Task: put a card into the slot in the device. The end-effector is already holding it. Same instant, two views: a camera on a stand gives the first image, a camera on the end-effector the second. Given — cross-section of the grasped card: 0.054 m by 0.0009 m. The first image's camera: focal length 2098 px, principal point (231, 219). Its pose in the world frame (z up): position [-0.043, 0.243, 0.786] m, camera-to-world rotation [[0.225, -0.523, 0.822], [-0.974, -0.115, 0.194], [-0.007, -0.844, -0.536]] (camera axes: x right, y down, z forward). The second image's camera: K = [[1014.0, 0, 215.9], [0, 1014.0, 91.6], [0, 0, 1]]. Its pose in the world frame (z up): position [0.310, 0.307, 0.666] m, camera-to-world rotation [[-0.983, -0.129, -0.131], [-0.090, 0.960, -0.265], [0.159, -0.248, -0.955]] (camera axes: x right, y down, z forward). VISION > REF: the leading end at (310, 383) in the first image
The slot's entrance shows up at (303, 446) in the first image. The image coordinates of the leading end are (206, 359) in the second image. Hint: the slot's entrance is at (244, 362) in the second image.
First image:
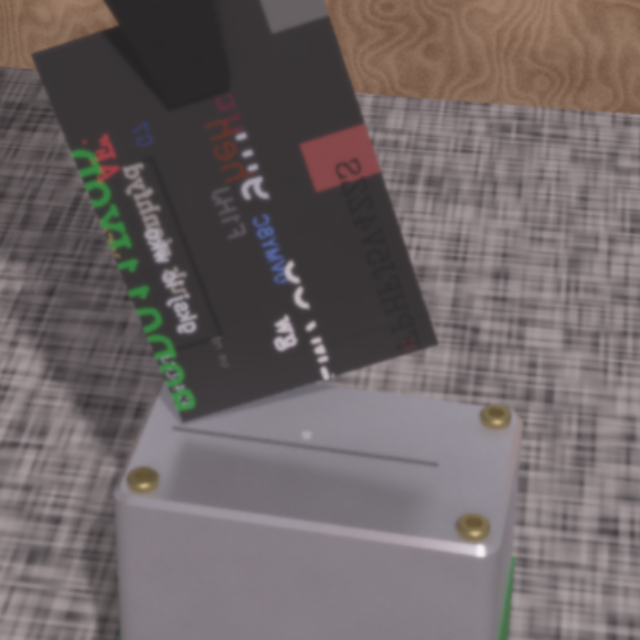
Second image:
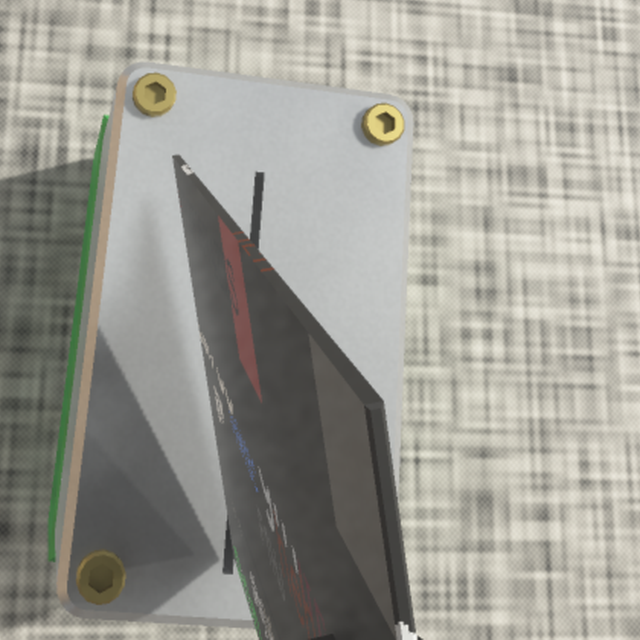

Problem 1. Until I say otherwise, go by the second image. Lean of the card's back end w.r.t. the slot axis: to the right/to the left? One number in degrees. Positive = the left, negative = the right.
1
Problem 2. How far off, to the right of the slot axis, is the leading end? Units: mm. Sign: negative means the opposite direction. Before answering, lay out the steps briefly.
Leading end at (206, 359), slot at (244, 362)
Gap along the axis ≈ 10.6 mm
Pushed straight in, it lands at (195, 359)
Its miss has a component of 49.2 px to the left
Scale that way ≈ 7.07 px/mm
Offset = 49.2 / 7.07 = 7.0 mm
So: -7.0
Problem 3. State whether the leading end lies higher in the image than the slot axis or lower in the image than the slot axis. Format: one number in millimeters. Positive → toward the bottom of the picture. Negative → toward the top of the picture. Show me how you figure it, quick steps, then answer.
Leading end at (206, 359), slot at (244, 362)
Gap along the axis ≈ 10.6 mm
Pushed straight in, it lands at (195, 359)
Its miss has a component of 3.8 px toward the top of the picture
Scale that way ≈ 7.41 px/mm
Offset = 3.8 / 7.41 = 0.5 mm
So: -0.5
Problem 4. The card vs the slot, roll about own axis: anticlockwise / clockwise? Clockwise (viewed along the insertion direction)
anticlockwise
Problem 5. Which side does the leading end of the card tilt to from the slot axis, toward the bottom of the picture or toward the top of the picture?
up
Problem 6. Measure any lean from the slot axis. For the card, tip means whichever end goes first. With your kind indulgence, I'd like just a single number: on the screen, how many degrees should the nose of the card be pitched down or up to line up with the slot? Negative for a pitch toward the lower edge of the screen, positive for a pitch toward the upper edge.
-18°
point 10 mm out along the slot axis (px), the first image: (303, 406)
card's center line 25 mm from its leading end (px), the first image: (272, 281)
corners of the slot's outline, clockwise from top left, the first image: (176, 426), (433, 461), (432, 466), (175, 430)
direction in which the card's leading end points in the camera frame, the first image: [0.31, 0.83, 0.46]
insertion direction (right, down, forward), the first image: [0.01, 0.84, 0.54]
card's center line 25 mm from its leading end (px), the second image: (238, 437)
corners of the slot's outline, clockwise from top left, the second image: (254, 177), (264, 178), (233, 567), (222, 566)
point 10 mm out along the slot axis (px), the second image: (258, 363)
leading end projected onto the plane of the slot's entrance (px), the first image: (309, 425)
